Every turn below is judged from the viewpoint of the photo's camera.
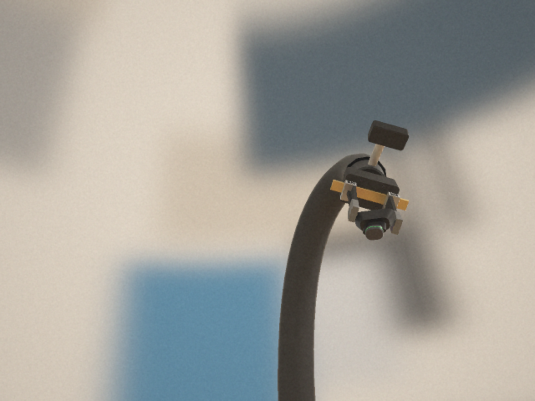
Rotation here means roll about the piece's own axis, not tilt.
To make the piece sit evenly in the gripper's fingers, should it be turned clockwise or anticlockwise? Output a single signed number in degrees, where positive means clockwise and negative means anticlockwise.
26

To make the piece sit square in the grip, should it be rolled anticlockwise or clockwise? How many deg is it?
Clockwise, 26°
